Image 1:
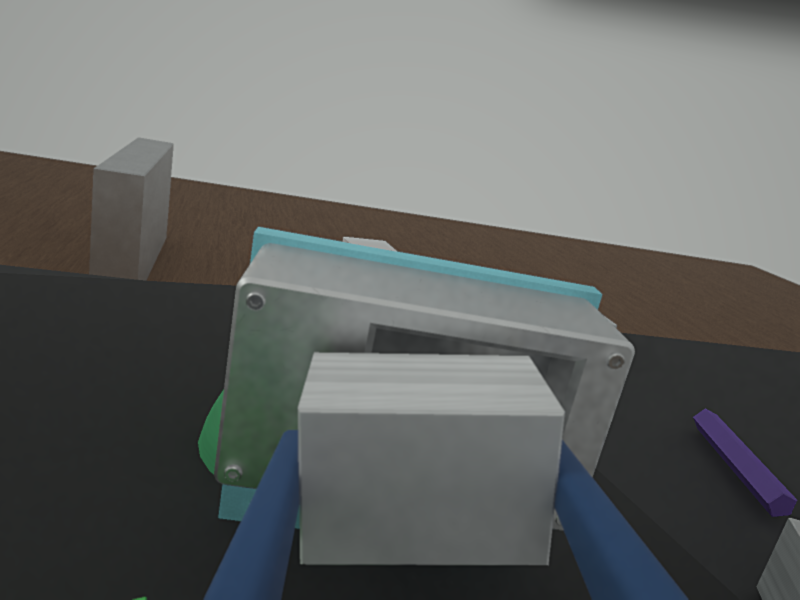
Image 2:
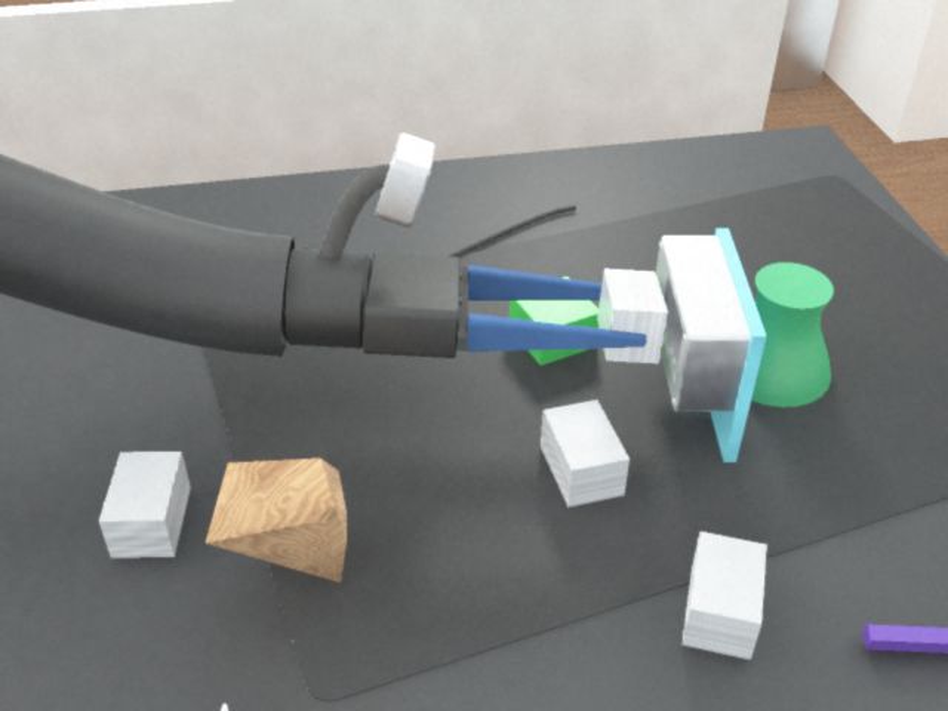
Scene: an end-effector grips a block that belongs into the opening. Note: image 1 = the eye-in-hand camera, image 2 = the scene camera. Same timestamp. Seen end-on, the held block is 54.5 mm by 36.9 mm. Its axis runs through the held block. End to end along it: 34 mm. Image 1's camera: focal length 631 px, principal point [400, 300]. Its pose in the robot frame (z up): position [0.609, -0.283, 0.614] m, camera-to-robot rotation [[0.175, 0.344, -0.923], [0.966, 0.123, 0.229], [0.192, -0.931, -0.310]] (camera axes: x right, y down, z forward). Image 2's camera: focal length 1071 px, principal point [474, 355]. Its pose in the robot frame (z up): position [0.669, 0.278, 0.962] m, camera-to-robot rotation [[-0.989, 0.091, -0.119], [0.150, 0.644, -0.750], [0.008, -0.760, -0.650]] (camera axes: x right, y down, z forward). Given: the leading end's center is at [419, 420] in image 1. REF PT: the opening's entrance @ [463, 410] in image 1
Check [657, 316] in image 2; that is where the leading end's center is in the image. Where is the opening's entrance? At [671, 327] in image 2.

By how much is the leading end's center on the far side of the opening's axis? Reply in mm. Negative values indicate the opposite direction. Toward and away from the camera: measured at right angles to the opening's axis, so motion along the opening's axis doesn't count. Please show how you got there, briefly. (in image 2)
Image 2: leading end at [657, 316], opening at [671, 327]
Image 1: leading end at [419, 420], opening at [463, 410]
Let g be the gap along the axis, d the offset away from image 2's camera, and s the offset downward in image 2
s ≈ -6.9 mm
In image 2 it looks 8.9 mm out along the axis: 0.98 g + 0.2 d = 8.9
In image 1 it looks -11.7 mm across the axis (right is positive): -0.98 d + 0.2 s = -11.7
Solving: g = 6.9 mm, d = 10.5 mm
Final answer: +10.5
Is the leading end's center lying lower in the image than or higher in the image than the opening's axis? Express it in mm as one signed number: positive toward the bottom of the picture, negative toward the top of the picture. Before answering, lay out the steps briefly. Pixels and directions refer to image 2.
Leading end at [657, 316], opening at [671, 327]
Gap along the axis ≈ 6.9 mm
Pushed straight in, it lands at [667, 316]
Its miss has a component of 10.9 px toward the top of the picture
Scale that way ≈ 1.57 px/mm
Offset = 10.9 / 1.57 = 6.9 mm
Final answer: -6.9
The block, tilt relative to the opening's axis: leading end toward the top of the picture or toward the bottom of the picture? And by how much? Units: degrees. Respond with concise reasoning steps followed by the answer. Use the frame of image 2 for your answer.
Leading end at [657, 316]
30 mm back along its center line: [610, 314]
If it were straight, that would be at [610, 317]
The difference has a component of 2.8 px toward the top of the picture
At about 1.56 px/mm, that's 2.8 / 1.56 = 1.8 mm
Its rear end leans asin(1.8 / 30) = 3° that way, so its leading end points toward the bottom of the picture
Final answer: 3 deg down
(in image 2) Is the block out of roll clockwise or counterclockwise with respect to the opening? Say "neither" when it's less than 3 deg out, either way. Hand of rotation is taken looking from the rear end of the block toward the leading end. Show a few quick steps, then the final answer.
Across its leading end, its midline runs from [652, 340] to [661, 292]
Matched to the opening, that would run from [652, 338] to [662, 294]
So it's rolled about 9° counterclockwise
Final answer: Counterclockwise
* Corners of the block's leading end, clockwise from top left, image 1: [316, 354], [525, 357], [515, 481], [317, 479]
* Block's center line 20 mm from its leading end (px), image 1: [424, 458]
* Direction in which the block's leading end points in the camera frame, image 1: [-0.03, -0.27, 0.96]
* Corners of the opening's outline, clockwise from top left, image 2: [668, 277], [682, 332], [674, 378], [660, 323]
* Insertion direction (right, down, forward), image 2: [1.00, -0.01, 0.02]
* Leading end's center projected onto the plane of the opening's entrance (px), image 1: [417, 407]
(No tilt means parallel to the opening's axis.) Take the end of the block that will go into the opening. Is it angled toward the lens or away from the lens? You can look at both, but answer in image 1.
Away from the lens
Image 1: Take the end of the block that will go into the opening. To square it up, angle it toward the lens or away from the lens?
Toward the lens
